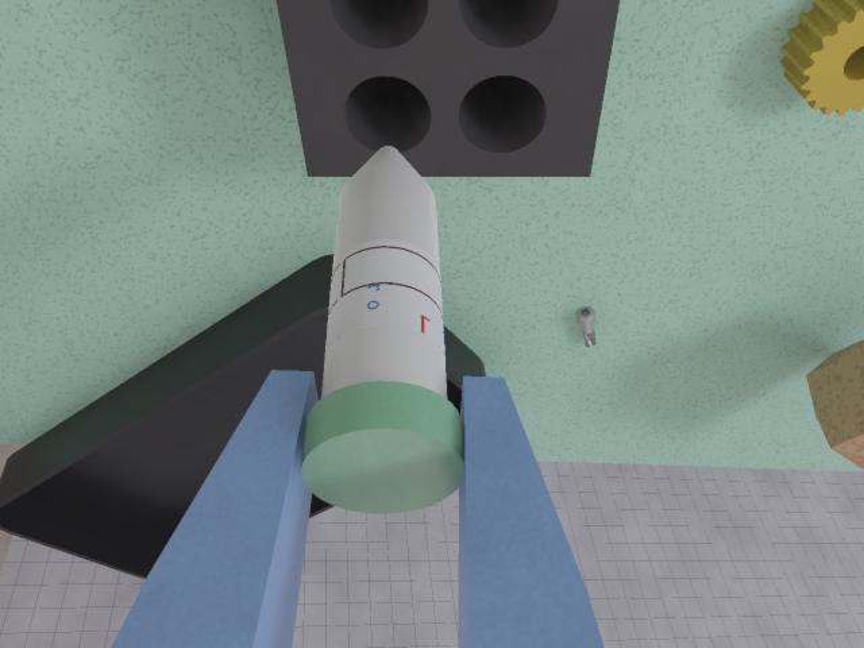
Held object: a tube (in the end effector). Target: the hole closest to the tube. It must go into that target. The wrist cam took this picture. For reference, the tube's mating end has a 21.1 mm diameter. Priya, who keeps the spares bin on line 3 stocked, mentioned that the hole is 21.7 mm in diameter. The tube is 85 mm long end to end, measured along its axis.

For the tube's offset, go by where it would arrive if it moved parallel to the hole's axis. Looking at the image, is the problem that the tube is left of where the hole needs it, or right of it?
It's right of it.
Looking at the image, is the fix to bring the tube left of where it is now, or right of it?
The fix is to bring it left.
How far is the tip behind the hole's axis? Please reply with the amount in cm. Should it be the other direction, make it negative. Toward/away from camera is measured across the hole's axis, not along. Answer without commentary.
0.0
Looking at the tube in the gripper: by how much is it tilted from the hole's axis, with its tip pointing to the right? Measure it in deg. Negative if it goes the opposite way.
-3
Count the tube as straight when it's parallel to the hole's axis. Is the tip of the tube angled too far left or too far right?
Too far left
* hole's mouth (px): x=387, y=116
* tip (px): x=388, y=155
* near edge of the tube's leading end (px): x=389, y=146
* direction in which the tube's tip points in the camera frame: [-0.04, -0.74, 0.67]
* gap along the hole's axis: 1.6 cm
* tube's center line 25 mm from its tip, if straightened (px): x=380, y=223
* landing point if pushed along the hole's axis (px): x=392, y=118
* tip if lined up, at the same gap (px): x=383, y=153
